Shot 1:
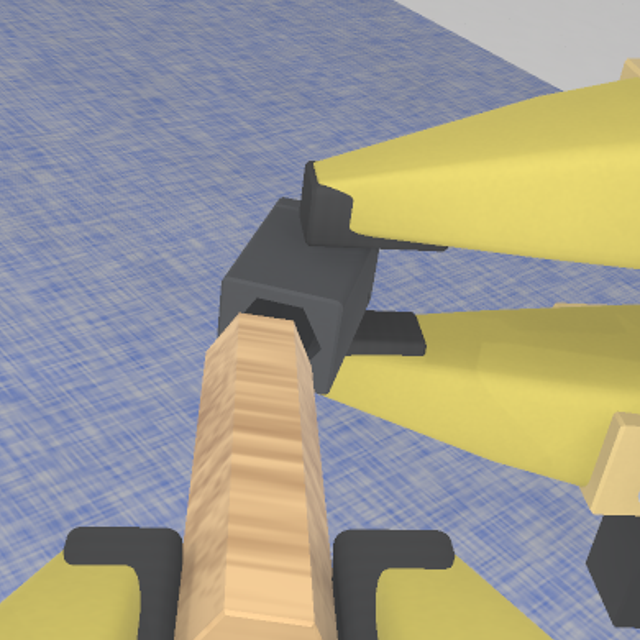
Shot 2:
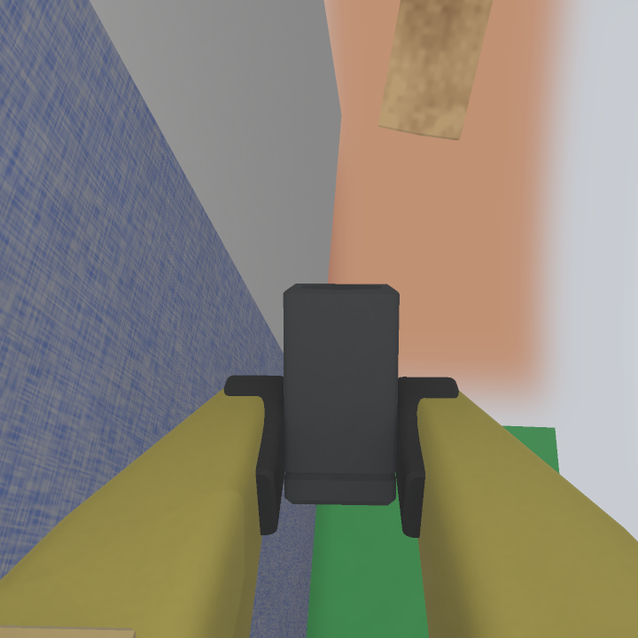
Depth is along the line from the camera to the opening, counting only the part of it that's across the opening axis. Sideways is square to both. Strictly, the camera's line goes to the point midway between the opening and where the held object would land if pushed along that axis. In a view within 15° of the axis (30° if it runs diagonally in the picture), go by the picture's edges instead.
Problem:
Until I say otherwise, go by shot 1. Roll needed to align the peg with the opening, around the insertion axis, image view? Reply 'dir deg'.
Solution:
ccw 3

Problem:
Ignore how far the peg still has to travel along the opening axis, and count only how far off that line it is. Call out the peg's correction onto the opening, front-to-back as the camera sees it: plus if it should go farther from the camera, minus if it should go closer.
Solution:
+10.1 mm

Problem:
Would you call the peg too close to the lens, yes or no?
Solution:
Yes

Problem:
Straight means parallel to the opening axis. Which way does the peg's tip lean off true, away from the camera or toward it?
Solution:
Away

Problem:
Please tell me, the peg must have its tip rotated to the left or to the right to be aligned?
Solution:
To the right.

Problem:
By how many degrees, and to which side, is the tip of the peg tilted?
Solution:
11° to the left
